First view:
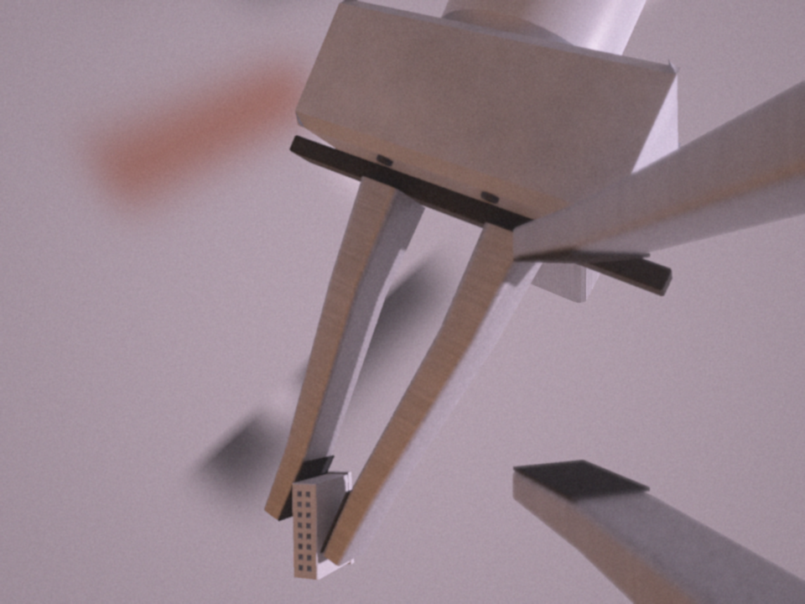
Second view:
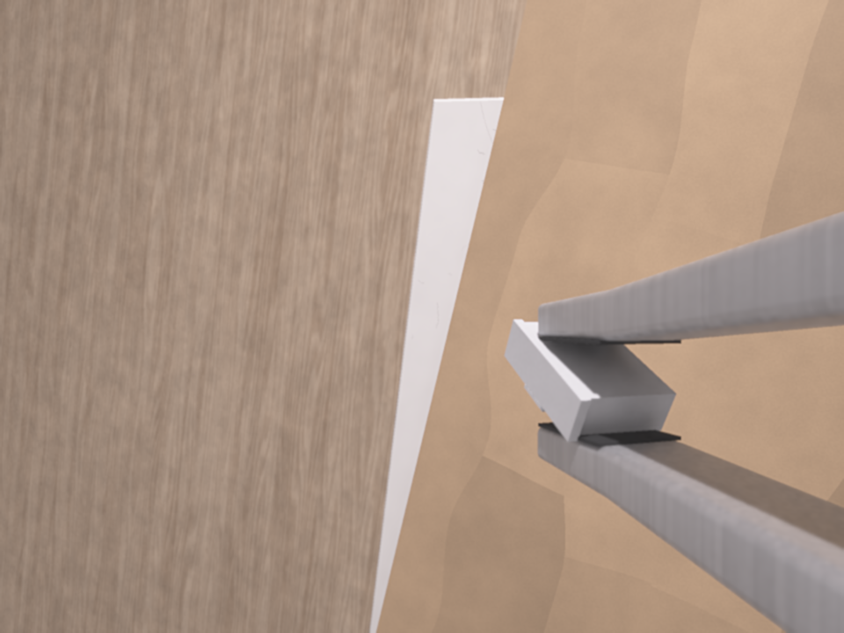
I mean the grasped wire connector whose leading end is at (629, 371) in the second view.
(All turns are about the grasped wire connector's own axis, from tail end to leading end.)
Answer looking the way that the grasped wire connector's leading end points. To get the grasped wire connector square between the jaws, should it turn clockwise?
No
